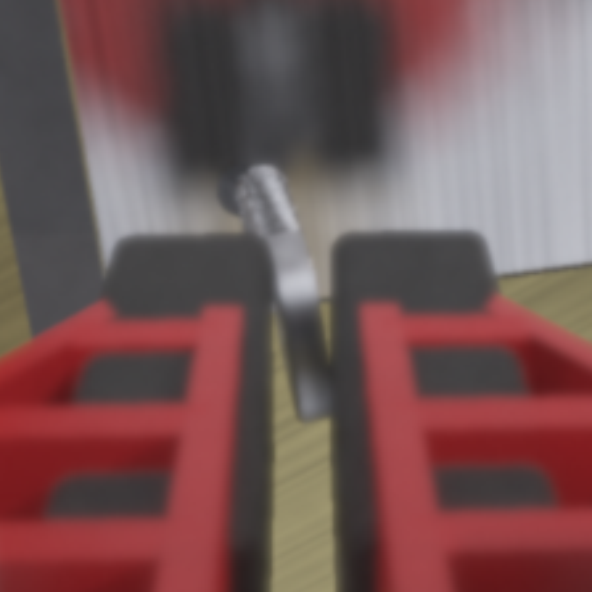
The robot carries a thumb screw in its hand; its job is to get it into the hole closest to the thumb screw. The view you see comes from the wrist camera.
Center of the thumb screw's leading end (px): (261, 188)
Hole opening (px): (247, 191)
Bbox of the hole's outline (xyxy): [216, 163, 277, 218]
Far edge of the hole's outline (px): (248, 218)
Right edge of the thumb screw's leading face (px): (287, 185)
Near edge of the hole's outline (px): (246, 164)
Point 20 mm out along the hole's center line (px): (251, 344)

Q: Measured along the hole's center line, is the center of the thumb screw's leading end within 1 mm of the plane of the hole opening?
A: Yes
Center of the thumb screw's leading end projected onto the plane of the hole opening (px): (261, 185)
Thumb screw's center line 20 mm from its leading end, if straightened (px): (268, 341)

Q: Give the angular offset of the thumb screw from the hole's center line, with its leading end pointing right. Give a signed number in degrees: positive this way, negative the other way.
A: -6

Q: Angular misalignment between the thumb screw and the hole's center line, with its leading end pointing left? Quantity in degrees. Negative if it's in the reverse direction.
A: 6

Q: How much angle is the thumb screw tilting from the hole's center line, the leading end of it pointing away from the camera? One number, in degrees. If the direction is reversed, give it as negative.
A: -1

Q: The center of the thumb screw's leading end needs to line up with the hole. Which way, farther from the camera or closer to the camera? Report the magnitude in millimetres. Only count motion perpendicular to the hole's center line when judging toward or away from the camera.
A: Farther, 0.4 mm

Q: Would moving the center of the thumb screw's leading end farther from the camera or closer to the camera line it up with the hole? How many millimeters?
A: Farther, 0.4 mm
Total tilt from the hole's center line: 6 deg
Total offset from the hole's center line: 1.1 mm
